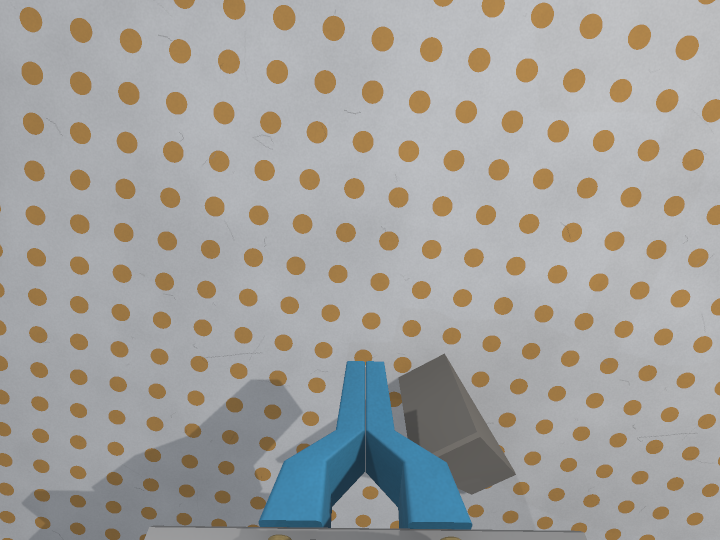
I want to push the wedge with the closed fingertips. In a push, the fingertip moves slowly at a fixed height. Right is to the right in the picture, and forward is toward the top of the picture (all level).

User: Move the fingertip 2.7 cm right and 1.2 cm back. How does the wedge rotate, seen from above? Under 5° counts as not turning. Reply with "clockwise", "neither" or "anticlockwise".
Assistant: clockwise

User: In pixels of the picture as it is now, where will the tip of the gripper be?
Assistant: (445, 415)

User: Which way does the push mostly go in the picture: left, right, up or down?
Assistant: right

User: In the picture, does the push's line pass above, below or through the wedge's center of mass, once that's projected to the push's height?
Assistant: Above it
